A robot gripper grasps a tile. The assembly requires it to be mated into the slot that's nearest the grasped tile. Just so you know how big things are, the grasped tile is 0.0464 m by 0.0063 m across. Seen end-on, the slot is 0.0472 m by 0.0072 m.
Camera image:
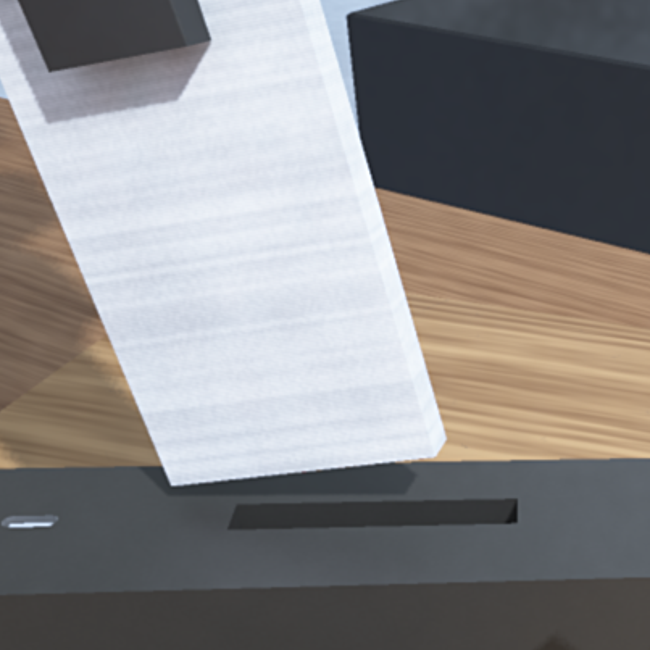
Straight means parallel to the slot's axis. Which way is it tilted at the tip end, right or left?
right
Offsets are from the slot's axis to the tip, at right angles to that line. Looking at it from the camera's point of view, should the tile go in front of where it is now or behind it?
front
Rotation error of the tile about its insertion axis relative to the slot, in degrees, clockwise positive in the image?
+11
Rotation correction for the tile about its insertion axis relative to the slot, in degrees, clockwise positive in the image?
-11
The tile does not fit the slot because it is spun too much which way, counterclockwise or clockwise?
clockwise
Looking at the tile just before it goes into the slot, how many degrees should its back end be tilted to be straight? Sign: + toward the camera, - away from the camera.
+11°
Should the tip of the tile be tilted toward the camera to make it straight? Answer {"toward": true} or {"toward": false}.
{"toward": false}
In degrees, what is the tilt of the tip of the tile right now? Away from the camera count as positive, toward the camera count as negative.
-11°
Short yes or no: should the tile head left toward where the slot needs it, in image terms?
No
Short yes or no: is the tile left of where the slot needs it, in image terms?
Yes
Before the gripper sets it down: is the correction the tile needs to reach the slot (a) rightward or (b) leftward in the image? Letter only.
a
